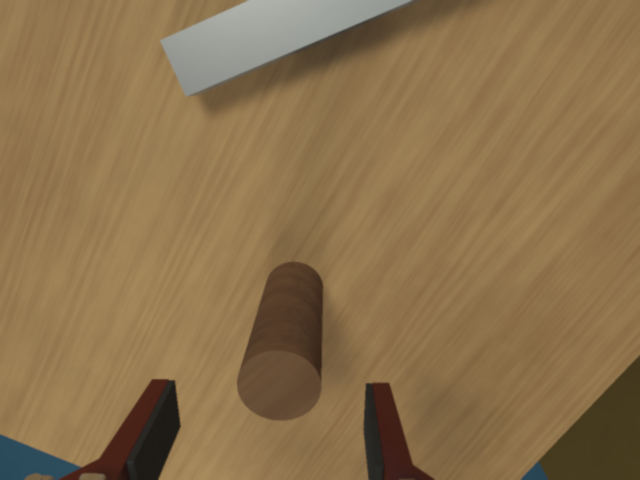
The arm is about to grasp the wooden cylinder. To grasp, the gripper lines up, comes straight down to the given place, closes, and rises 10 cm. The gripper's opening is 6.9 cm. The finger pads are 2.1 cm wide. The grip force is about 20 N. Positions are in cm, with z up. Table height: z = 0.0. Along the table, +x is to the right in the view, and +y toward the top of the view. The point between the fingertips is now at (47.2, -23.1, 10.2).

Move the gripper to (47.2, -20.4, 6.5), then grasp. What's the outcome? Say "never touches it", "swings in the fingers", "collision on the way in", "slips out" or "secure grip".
never touches it

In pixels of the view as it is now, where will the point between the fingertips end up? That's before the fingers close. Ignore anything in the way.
(278, 292)
